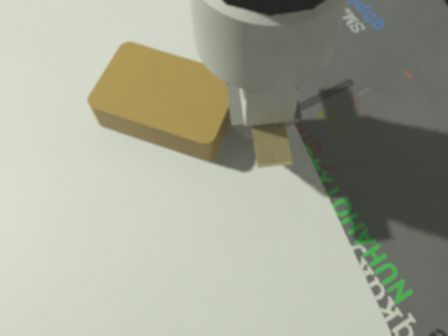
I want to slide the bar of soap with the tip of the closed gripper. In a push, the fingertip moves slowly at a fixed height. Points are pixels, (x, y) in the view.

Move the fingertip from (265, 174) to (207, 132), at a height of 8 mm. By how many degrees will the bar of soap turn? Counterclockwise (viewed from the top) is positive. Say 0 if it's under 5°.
0

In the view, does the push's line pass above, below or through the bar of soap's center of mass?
Through it

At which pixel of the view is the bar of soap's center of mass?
(167, 99)

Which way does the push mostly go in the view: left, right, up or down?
left
